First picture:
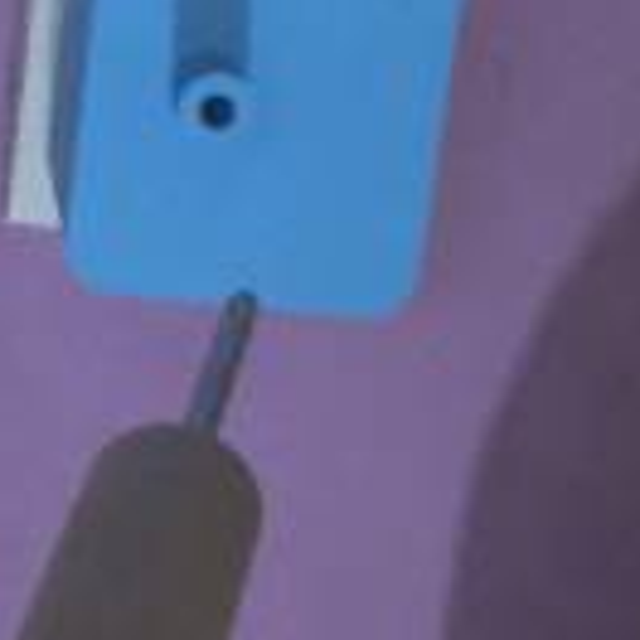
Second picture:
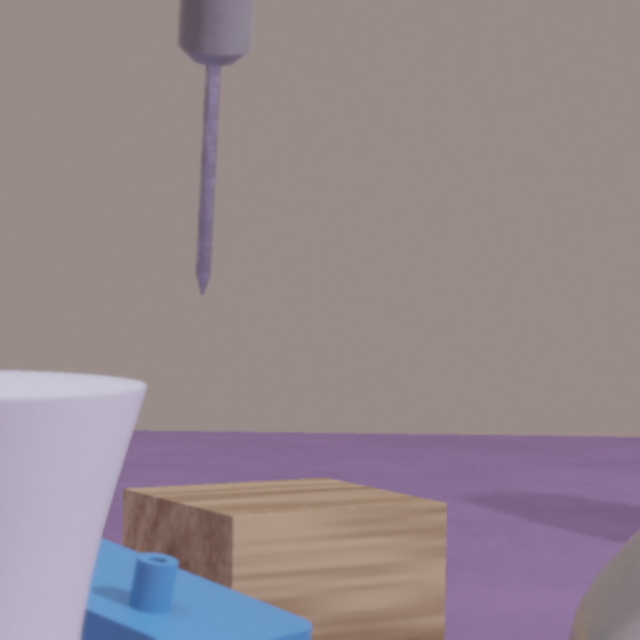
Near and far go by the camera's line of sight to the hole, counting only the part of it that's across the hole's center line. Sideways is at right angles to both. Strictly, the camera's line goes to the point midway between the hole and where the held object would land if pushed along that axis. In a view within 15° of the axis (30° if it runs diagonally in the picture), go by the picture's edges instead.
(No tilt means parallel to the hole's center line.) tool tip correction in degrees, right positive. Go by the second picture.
-6
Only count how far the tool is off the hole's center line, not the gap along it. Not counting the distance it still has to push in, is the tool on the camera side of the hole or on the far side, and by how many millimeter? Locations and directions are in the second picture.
On the camera side, 2.9 mm.
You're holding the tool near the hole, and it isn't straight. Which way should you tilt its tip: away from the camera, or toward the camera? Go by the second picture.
toward
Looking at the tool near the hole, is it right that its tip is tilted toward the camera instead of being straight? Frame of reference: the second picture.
No
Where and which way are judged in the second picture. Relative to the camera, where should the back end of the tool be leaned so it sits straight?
Away from the camera
